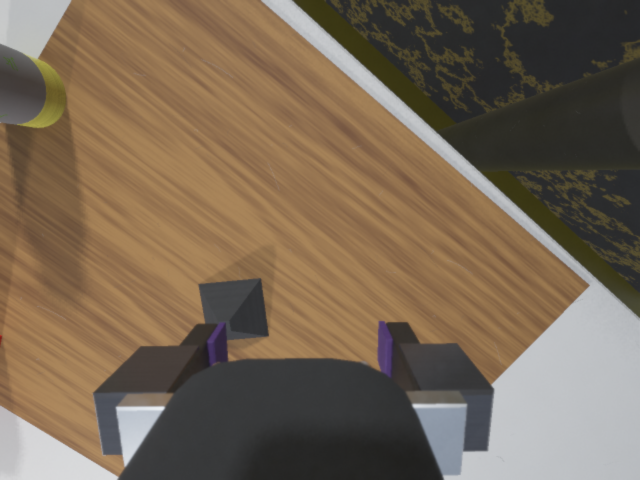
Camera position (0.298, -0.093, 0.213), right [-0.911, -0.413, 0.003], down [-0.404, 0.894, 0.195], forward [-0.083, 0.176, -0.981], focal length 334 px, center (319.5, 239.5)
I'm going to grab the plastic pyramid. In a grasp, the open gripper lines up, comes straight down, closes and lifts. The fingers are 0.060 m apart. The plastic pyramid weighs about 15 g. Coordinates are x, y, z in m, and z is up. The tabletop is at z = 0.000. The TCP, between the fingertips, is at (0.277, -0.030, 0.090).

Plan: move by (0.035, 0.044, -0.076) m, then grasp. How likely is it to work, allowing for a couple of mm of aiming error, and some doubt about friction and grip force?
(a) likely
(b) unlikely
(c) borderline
c

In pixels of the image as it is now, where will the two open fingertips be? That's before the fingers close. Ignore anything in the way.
(183, 320) and (277, 319)

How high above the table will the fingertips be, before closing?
0.014 m

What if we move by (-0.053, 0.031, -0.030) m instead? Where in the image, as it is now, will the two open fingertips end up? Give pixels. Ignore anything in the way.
(317, 401) and (433, 400)

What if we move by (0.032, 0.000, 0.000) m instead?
(151, 311) and (305, 309)

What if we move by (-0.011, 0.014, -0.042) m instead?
(258, 331) and (370, 330)

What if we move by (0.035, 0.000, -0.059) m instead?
(197, 266) and (303, 265)
